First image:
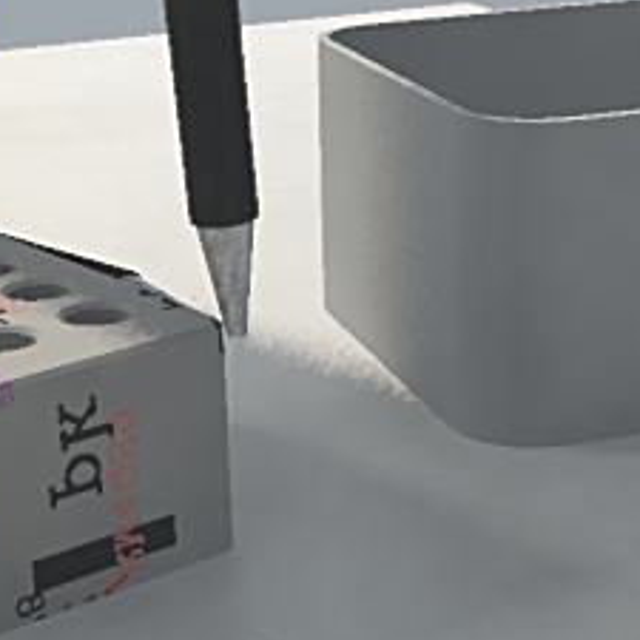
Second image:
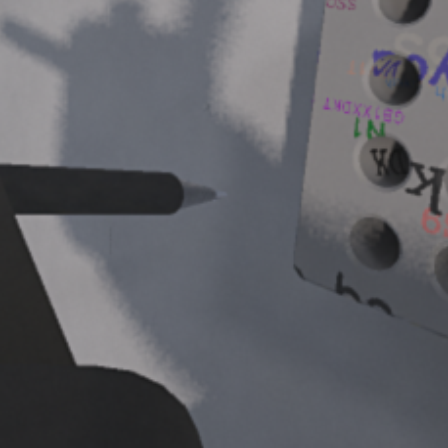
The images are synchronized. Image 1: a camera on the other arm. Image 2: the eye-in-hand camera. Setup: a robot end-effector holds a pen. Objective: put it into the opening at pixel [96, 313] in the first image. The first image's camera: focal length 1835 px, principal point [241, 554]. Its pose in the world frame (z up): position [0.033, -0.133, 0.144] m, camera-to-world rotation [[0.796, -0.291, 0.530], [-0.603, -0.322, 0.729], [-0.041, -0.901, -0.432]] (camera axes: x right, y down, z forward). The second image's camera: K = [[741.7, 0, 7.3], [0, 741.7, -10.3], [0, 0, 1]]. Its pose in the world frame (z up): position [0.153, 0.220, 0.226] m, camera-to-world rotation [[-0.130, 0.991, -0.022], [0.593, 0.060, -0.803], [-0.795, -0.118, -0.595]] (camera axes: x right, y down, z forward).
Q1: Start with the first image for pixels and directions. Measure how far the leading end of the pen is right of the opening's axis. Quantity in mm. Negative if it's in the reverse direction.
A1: 23.6
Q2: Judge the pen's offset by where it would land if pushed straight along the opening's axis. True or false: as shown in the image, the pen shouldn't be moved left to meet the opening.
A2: False
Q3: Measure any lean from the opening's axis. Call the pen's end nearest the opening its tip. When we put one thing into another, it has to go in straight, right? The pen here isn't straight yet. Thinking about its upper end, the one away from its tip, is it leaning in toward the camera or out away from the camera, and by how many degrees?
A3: In toward the camera, 2 degrees.
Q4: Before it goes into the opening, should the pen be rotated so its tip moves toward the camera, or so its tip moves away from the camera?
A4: It should be rotated so its tip moves toward the camera.
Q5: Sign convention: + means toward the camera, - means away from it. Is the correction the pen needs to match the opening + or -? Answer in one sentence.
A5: The correction is -.
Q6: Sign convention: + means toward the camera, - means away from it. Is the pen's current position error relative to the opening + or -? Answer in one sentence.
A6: The error is +.
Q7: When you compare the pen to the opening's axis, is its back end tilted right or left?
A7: Left
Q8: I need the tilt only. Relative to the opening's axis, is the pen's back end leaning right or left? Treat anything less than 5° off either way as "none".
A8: none
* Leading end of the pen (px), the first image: [240, 371]
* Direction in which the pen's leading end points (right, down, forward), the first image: [0.10, 0.88, 0.46]
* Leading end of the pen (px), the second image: [225, 194]
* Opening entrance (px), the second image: [371, 243]
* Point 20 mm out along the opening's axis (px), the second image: [326, 251]
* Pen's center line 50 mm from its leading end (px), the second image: [102, 191]
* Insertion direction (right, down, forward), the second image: [0.79, 0.12, 0.60]
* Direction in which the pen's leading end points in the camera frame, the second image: [0.78, 0.18, 0.60]
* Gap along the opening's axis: 0.2 mm
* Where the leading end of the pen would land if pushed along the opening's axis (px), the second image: [225, 194]
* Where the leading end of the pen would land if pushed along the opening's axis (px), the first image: [240, 372]
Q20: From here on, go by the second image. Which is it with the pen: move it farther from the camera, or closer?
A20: Move it closer to the camera, 39.0 mm.
